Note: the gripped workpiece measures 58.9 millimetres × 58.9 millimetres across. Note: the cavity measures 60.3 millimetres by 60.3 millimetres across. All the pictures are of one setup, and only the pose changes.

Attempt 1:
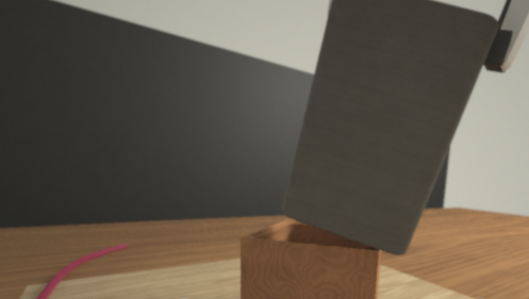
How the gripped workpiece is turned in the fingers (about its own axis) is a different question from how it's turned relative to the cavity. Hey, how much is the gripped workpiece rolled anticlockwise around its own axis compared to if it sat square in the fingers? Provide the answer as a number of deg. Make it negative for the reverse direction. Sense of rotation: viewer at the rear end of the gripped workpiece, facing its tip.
24
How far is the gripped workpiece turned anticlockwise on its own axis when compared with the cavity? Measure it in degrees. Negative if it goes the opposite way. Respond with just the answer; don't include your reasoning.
0

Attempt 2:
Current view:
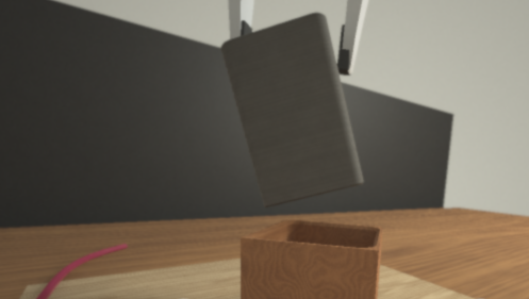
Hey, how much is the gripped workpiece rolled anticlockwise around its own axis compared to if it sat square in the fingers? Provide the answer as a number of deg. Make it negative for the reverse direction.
6
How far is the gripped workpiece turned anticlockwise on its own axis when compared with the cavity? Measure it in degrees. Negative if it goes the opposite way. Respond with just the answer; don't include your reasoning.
6

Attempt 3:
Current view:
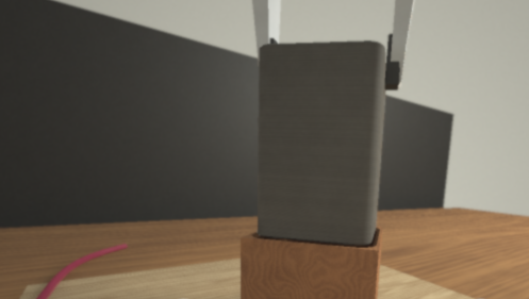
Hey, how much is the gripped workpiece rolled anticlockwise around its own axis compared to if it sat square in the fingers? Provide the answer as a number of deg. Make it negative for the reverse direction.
0
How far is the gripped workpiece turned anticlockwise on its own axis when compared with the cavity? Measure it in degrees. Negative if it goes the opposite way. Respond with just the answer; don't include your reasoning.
0

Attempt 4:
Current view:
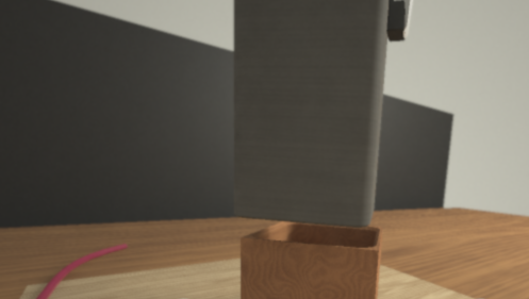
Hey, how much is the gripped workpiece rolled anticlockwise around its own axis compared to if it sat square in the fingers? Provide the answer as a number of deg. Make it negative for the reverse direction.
6
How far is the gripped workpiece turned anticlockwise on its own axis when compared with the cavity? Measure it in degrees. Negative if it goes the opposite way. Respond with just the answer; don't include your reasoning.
1

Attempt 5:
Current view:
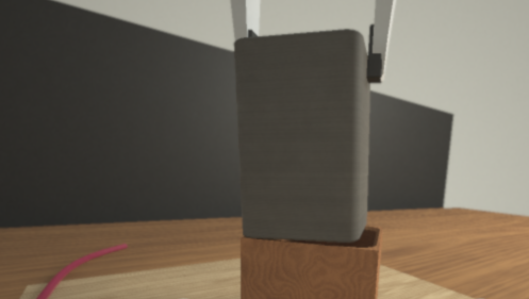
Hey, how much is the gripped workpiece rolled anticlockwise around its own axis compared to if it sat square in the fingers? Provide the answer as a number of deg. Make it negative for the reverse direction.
0
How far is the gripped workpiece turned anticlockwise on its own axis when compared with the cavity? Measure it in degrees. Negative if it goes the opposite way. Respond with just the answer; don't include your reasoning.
0
